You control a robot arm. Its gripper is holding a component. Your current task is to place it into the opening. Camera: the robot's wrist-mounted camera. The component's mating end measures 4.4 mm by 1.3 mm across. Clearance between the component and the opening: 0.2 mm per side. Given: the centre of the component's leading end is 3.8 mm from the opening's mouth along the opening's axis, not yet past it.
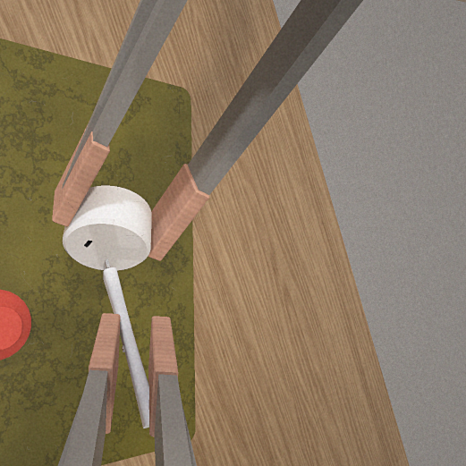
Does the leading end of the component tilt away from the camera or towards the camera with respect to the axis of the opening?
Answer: towards
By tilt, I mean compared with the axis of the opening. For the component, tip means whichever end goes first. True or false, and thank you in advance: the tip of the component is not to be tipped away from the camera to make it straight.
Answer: False
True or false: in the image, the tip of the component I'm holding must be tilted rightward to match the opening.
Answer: True
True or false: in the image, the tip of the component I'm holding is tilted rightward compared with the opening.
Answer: False
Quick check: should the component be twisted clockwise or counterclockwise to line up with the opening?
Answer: clockwise
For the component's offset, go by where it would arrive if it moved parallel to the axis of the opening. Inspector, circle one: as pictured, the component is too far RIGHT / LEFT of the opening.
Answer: Right
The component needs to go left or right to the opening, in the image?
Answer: Left
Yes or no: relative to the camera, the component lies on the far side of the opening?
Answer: Yes
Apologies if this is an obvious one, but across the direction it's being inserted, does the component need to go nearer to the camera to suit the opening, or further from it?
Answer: nearer
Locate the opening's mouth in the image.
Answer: (88, 243)
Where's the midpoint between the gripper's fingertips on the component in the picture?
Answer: (134, 342)
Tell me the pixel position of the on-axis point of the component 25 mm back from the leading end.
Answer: (124, 326)
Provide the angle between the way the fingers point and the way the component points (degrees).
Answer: 48
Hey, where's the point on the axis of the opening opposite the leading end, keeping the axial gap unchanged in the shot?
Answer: (86, 252)
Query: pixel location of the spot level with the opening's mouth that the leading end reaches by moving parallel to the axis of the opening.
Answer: (107, 253)
